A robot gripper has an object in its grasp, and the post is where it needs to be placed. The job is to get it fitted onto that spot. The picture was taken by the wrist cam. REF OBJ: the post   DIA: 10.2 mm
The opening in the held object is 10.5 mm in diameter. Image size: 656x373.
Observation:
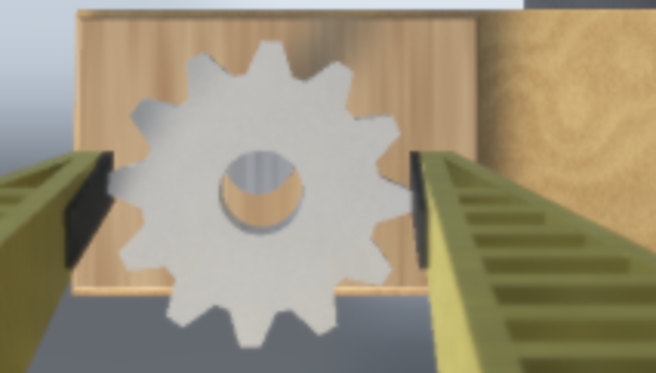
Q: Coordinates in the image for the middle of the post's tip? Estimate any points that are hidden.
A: (258, 159)
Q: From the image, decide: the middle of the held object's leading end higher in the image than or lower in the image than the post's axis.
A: lower
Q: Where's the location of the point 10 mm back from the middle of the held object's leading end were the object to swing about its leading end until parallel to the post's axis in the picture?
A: (256, 191)
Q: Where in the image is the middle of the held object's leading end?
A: (262, 186)
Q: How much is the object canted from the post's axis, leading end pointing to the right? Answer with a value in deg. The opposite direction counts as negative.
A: -3
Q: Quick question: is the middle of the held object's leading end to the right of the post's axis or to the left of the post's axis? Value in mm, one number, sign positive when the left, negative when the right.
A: -2.0
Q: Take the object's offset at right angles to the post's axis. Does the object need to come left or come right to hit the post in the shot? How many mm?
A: Left, 2.0 mm
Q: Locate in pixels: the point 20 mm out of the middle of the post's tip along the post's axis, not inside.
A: (247, 166)
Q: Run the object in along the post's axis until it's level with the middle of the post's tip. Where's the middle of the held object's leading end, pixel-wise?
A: (271, 177)
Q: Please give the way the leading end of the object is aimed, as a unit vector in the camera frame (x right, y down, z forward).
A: [-0.05, 0.07, 1.00]
